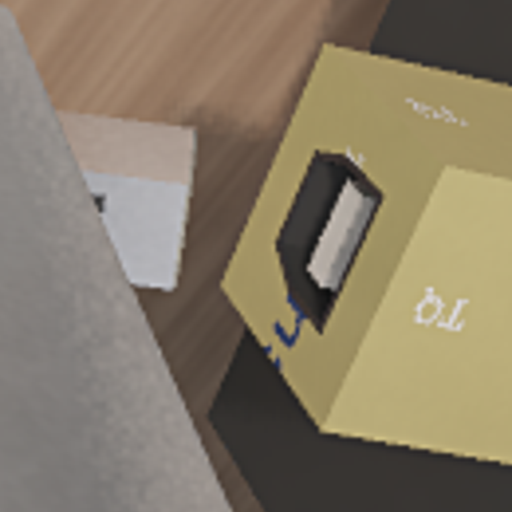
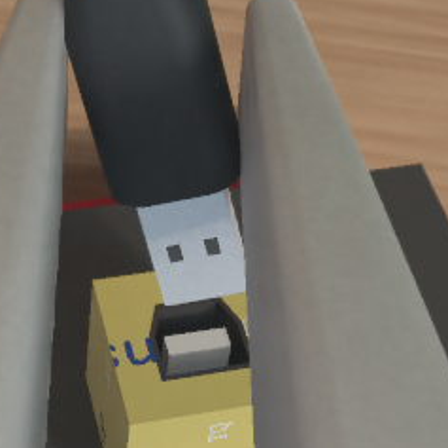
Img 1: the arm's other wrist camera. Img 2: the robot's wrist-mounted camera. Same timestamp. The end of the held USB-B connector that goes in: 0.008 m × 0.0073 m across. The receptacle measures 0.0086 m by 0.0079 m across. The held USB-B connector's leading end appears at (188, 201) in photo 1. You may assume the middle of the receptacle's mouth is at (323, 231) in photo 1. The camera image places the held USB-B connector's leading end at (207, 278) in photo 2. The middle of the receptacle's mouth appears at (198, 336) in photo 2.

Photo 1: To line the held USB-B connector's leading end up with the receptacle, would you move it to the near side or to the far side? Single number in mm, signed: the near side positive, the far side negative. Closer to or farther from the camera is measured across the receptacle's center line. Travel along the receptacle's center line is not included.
0.1

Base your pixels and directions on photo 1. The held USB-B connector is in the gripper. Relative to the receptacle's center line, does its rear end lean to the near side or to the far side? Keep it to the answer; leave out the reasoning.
Far side

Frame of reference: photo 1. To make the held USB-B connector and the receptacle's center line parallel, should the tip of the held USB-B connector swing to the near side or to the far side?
Far side

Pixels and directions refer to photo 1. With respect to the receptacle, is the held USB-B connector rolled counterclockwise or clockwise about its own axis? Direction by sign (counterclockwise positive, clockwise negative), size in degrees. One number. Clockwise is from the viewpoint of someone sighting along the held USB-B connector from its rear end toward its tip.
-14.0
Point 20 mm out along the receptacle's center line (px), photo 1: (24, 170)
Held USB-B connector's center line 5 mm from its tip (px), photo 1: (105, 189)
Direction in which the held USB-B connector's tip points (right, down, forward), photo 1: [0.97, 0.14, -0.19]
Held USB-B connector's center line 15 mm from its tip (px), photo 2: (170, 143)
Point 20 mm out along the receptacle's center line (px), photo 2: (219, 206)
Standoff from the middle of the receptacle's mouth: 9.2 mm
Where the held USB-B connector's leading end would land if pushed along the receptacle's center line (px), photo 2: (198, 334)
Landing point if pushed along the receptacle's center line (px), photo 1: (322, 228)
